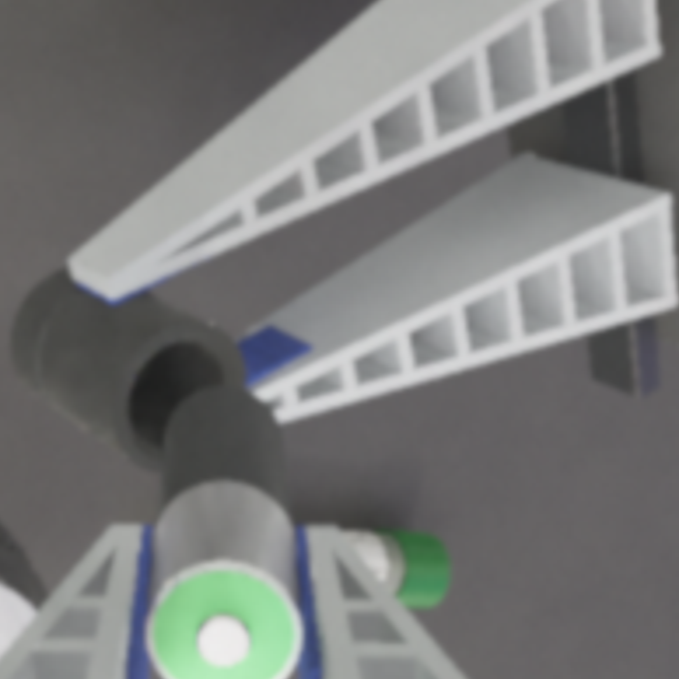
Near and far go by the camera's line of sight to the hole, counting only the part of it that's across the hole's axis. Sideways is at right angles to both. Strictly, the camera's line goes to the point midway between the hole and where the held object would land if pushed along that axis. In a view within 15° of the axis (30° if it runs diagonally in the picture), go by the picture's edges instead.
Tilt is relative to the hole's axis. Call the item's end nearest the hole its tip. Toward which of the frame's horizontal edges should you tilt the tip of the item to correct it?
Toward the bottom edge
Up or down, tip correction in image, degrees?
Down 17°
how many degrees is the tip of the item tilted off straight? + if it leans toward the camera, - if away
-31°
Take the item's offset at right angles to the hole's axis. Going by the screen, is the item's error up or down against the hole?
The error is down on the screen.
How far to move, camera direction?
1.5 mm away from the camera.
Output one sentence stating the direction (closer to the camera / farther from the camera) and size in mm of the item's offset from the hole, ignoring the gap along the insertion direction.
The item is 1.5 mm closer to the camera.
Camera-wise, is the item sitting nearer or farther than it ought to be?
nearer
